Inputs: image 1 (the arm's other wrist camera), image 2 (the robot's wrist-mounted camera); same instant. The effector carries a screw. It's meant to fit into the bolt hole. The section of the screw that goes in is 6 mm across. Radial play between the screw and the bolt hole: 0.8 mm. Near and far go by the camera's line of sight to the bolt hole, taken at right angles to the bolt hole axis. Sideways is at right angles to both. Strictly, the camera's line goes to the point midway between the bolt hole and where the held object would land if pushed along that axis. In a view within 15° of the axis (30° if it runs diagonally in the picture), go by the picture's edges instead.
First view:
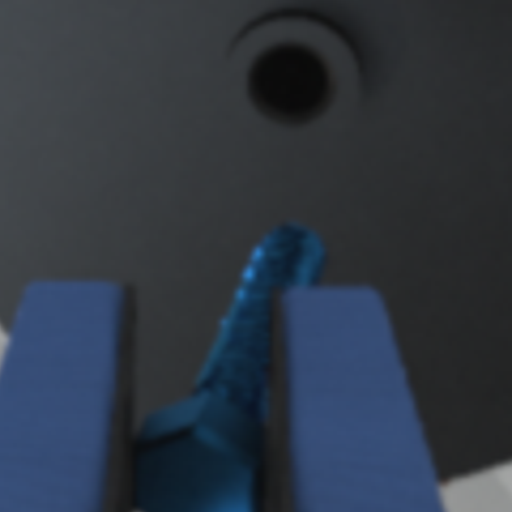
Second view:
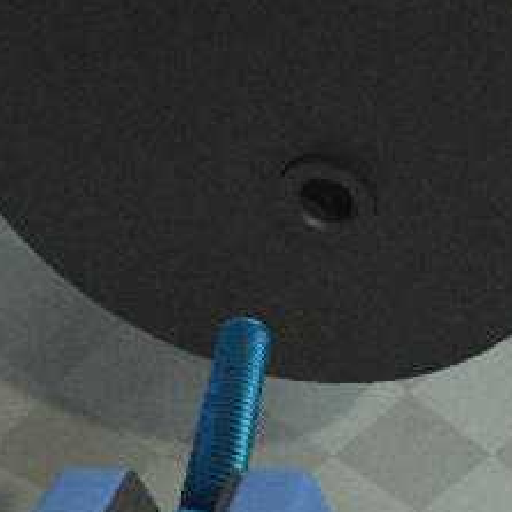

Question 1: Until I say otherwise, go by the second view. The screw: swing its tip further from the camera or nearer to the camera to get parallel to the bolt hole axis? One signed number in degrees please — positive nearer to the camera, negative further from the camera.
4

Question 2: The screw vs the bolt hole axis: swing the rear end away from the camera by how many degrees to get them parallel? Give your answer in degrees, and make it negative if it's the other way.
4

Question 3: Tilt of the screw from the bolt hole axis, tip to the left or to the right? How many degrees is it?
Left, 5 degrees
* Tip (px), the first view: [293, 253]
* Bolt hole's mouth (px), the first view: [291, 83]
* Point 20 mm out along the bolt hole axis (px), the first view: [277, 161]
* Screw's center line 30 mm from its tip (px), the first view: [221, 424]
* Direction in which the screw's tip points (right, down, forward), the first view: [0.24, -0.42, 0.88]
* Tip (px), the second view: [246, 334]
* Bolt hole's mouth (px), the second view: [325, 205]
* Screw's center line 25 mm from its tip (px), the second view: [216, 477]
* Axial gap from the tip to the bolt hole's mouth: 33.5 mm
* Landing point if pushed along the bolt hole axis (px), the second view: [302, 189]
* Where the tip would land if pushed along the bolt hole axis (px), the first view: [315, 110]

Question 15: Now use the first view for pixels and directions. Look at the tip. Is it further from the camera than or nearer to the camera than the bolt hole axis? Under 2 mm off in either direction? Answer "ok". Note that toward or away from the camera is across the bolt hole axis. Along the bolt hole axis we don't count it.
Further

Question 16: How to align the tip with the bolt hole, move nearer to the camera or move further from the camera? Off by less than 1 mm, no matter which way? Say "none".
Nearer

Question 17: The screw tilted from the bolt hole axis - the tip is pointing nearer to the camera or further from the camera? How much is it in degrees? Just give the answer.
Nearer, 1 degree
